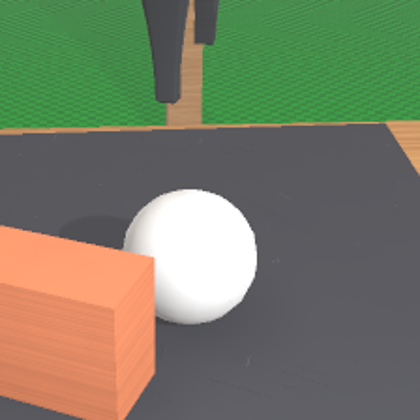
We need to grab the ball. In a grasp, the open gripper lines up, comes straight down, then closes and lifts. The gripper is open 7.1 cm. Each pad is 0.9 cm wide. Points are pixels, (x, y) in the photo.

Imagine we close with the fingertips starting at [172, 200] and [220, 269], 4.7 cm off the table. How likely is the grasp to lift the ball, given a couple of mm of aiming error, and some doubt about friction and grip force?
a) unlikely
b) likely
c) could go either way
c
